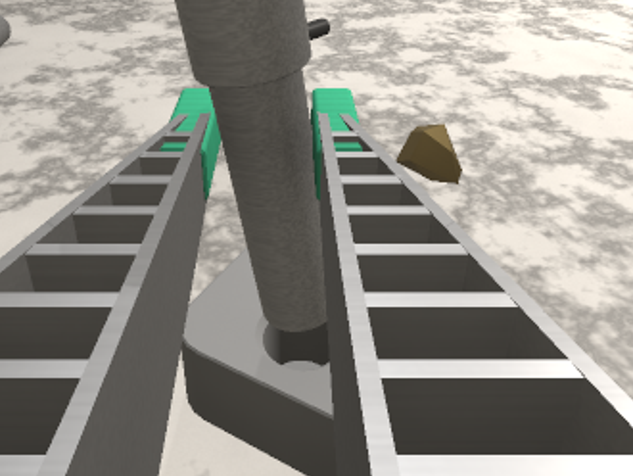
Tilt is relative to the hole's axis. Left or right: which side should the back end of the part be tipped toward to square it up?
Right
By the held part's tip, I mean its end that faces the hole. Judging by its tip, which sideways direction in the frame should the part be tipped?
Left
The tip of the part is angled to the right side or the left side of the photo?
It is angled to the right side.
